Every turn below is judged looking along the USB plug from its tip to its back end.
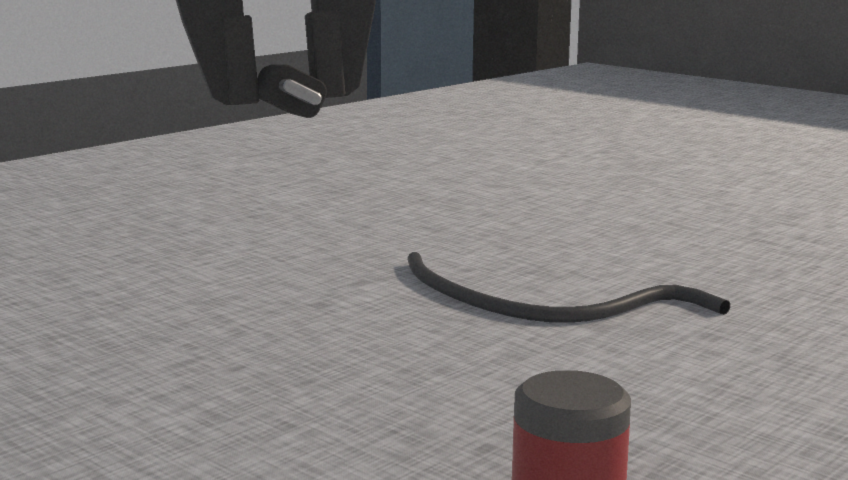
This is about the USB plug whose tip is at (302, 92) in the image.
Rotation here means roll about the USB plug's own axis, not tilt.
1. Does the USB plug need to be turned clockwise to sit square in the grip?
No
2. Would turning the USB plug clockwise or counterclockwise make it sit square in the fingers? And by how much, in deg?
30° counterclockwise
